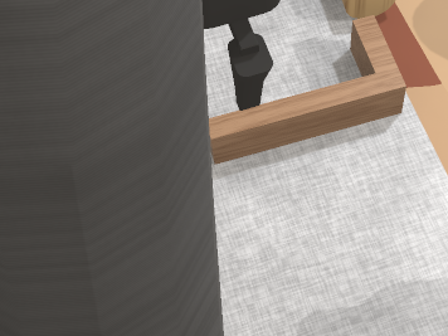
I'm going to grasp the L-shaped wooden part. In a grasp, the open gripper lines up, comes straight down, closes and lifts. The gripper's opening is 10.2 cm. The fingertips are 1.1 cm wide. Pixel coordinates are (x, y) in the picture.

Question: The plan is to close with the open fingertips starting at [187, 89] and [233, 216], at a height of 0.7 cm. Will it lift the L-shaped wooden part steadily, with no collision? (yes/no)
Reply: yes
